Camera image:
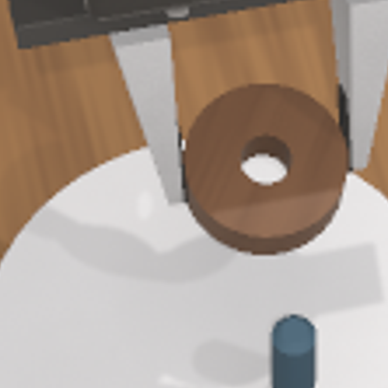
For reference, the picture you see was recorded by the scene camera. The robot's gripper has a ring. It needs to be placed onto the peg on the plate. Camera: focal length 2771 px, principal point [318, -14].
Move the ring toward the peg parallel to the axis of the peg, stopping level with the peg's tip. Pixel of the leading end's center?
[263, 190]

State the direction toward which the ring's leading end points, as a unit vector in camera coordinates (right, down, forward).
[-0.07, 0.42, 0.90]

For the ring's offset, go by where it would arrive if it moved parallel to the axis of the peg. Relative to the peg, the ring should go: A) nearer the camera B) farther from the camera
A

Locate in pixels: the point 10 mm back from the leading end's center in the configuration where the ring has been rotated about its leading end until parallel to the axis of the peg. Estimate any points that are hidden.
[263, 155]

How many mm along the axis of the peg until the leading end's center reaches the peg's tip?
4.7 mm

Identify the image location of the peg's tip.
[294, 330]

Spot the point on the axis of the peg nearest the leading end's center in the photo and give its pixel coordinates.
[294, 320]

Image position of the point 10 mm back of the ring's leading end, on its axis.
[265, 163]

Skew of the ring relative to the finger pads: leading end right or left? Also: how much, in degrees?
0 degrees

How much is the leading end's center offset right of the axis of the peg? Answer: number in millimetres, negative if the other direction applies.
-7.3

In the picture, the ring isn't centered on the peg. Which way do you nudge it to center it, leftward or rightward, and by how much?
Rightward, 7.3 mm

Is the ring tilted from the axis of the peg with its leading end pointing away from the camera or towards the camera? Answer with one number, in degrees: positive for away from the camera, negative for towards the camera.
+11

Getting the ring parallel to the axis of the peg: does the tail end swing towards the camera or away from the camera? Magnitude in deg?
11 degrees away

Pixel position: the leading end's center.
[263, 179]

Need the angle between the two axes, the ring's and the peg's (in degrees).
12
